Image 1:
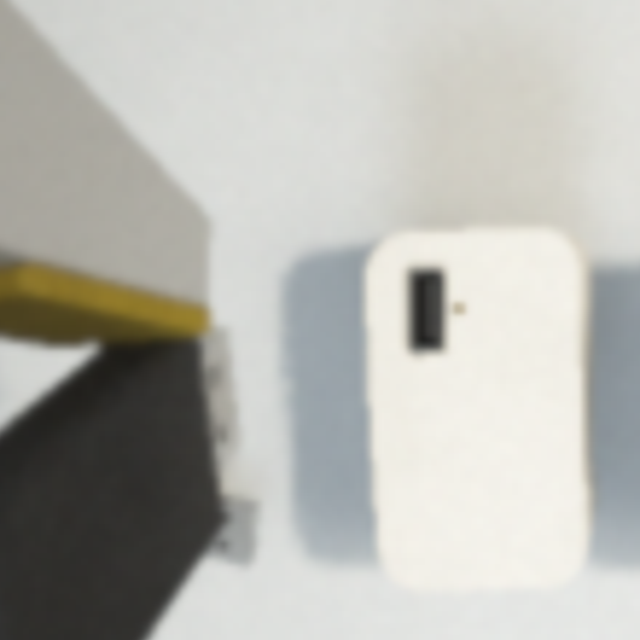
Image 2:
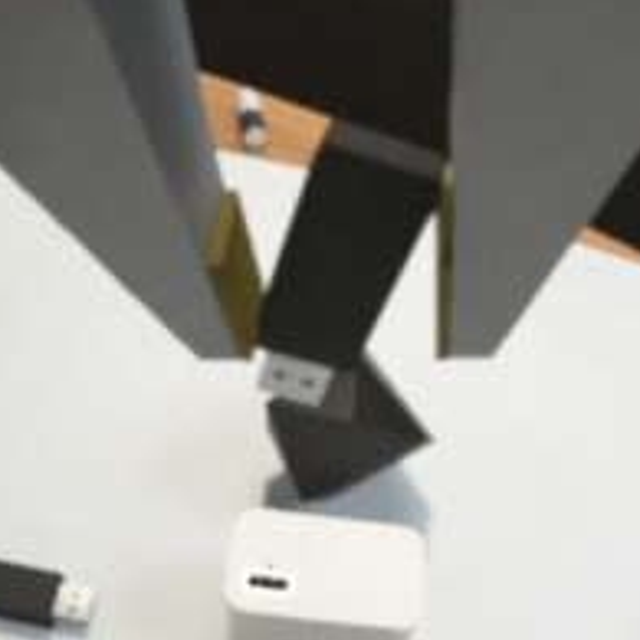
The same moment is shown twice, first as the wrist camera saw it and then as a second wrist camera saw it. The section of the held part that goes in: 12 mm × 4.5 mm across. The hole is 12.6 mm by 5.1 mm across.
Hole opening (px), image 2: (268, 582)
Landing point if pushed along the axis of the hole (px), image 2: (271, 599)
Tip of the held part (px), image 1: (214, 387)
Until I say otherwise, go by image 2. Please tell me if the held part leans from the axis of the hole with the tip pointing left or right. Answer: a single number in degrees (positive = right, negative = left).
-10.9
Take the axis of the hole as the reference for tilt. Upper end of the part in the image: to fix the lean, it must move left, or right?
left
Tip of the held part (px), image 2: (287, 389)
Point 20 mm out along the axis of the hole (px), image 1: (402, 318)
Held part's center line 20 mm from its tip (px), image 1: (142, 463)
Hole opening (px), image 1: (426, 310)
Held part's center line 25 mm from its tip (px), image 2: (326, 293)
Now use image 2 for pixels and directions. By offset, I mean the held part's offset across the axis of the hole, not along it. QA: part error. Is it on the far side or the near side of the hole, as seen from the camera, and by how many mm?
Near side, 5 mm
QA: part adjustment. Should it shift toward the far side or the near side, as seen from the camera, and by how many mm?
Far side, 5 mm
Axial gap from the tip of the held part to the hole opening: 89 mm
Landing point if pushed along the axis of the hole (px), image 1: (395, 321)
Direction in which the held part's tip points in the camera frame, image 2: [-0.38, 0.58, 0.71]
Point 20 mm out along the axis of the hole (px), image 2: (270, 548)
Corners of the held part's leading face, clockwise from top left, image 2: (258, 372), (319, 389), (316, 406), (254, 390)
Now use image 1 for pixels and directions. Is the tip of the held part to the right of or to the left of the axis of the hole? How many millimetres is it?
5 mm left
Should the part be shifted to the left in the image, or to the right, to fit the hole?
It should be shifted to the right.
